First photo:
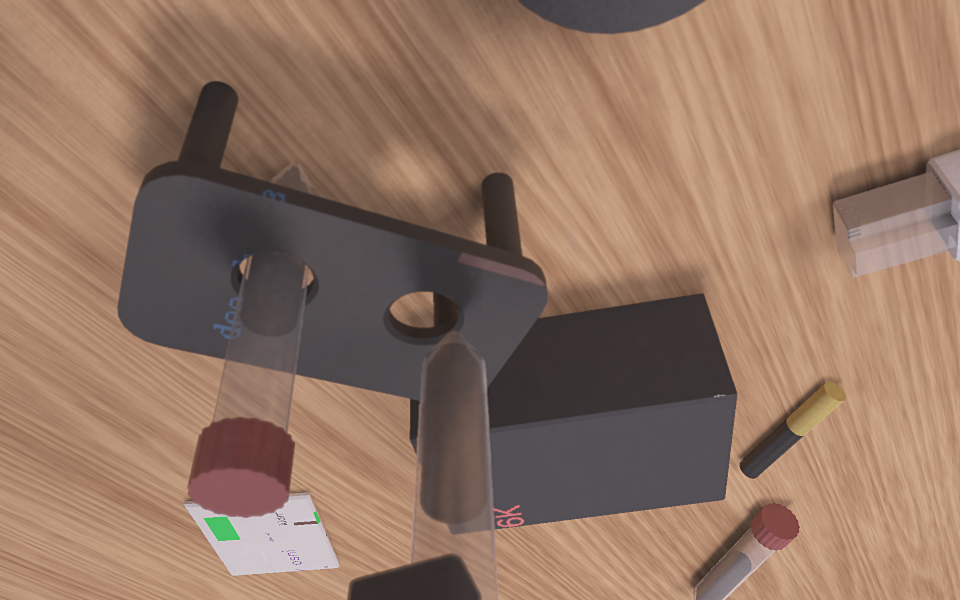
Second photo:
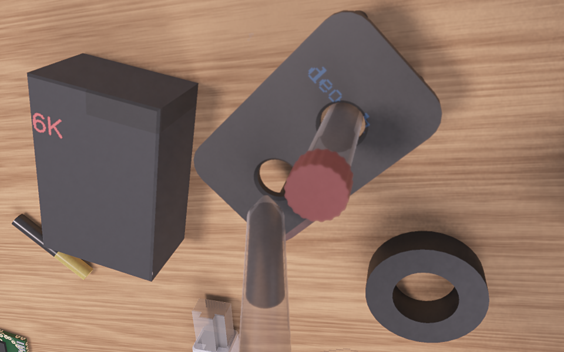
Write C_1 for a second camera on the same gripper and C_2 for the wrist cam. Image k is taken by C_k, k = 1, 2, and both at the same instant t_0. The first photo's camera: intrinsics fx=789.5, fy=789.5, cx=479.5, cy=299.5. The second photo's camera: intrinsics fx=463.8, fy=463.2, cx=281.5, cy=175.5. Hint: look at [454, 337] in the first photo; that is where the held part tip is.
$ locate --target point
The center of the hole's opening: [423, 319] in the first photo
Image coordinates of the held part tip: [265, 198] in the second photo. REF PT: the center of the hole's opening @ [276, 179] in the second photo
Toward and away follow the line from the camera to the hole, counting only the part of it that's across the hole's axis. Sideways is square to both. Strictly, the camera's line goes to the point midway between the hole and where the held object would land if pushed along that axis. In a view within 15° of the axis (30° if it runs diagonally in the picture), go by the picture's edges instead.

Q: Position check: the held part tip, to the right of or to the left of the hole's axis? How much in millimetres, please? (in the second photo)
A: 0.0 mm
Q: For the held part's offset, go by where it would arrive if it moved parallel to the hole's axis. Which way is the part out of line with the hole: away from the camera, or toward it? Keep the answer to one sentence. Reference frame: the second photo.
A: It is out of line away from the camera.
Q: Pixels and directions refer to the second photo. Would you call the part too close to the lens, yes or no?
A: No
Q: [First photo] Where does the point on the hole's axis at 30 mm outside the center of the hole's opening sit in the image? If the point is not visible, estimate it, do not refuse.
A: [425, 521]
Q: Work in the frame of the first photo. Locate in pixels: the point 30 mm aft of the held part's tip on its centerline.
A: [453, 500]
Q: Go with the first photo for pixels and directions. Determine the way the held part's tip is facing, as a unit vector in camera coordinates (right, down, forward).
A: [-0.03, -0.52, 0.85]
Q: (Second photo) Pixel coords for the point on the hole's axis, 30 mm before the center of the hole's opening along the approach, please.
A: [233, 256]
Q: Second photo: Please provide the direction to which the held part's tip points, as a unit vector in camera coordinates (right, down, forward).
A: [-0.03, -0.52, 0.85]
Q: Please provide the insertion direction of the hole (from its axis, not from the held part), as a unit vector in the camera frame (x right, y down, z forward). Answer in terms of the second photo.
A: [0.24, -0.44, 0.86]
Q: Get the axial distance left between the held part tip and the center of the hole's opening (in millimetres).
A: 3.0 mm
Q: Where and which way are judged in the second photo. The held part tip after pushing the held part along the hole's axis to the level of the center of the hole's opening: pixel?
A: [269, 192]
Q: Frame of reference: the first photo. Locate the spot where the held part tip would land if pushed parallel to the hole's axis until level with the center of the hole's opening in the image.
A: [453, 320]
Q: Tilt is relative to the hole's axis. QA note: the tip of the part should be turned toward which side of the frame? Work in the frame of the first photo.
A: Left
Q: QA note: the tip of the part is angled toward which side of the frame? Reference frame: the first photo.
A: Right
